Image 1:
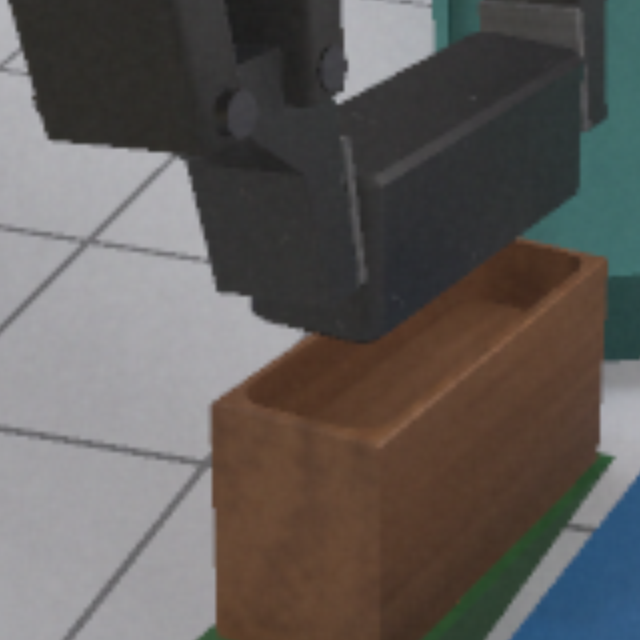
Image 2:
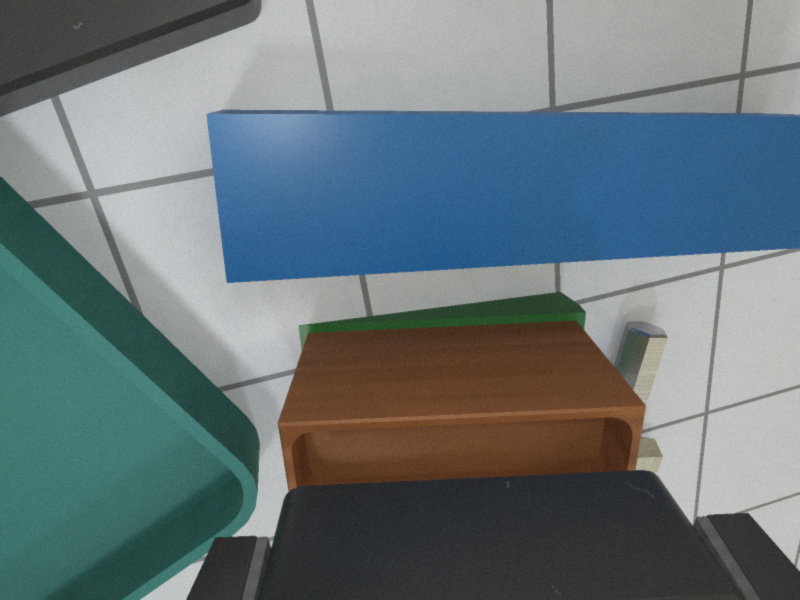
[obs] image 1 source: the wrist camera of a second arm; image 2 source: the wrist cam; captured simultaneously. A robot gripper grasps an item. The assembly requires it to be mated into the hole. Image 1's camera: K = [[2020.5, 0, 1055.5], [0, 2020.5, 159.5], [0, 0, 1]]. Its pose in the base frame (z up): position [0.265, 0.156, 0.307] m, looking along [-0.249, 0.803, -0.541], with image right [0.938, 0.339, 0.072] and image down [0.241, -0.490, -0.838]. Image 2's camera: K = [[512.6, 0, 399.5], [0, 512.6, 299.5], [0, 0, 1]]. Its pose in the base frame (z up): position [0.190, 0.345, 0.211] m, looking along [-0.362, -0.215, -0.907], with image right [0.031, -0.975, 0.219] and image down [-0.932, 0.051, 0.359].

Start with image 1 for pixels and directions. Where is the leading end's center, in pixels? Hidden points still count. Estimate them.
[428, 250]
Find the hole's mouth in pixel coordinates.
[427, 322]
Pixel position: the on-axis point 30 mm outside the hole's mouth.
[430, 95]
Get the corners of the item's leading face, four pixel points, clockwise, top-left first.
[252, 318], [476, 171], [577, 193], [369, 347]
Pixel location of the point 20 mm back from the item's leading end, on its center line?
[429, 97]
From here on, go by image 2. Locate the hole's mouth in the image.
[462, 472]
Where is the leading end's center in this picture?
[471, 519]
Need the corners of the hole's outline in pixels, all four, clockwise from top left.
[288, 432], [635, 416], [621, 508], [302, 523]
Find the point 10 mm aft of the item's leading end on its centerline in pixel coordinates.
[483, 583]
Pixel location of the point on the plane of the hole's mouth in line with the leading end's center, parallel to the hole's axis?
[461, 472]
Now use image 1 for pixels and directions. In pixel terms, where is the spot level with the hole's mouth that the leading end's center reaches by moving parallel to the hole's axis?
[427, 322]
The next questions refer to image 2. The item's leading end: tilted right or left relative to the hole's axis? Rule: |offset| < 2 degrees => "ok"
ok
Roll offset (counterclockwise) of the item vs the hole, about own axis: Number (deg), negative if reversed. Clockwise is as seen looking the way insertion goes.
0
